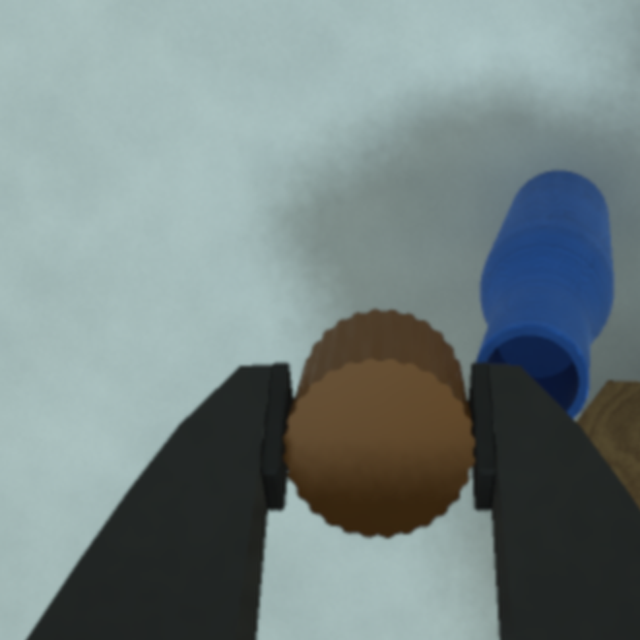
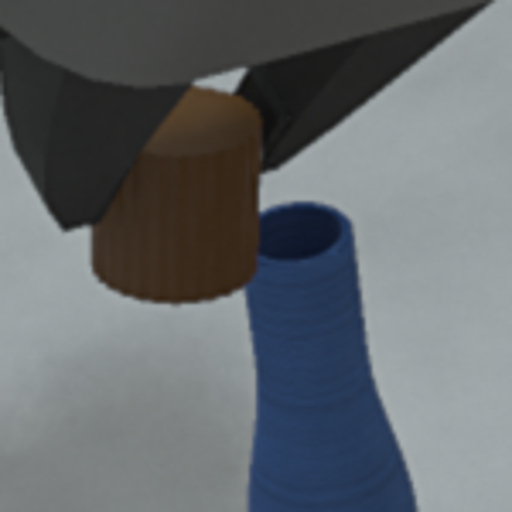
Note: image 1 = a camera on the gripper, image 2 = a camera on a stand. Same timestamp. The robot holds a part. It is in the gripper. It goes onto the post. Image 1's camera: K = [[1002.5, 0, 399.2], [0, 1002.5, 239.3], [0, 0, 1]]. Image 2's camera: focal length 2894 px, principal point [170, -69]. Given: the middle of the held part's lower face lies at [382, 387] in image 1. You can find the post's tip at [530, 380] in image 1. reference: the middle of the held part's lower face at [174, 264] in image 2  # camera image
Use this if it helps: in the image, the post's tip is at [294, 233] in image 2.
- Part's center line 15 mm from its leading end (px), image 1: [380, 433]
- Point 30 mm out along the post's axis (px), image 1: [512, 485]
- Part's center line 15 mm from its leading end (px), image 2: [176, 154]
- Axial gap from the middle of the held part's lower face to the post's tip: 5 mm
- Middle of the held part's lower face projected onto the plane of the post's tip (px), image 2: [179, 295]
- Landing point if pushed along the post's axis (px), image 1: [389, 375]
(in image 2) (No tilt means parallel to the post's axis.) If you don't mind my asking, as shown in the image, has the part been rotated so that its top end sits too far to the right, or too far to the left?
Its top end sits 9° too far to the right.
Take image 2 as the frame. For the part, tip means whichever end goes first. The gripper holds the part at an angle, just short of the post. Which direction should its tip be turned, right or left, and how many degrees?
Right, 9 degrees
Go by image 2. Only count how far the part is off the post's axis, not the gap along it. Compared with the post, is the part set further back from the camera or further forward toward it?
Further forward
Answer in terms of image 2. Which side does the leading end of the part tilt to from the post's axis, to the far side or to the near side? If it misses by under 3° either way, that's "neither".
Near side
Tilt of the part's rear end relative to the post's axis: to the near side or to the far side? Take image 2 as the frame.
Far side
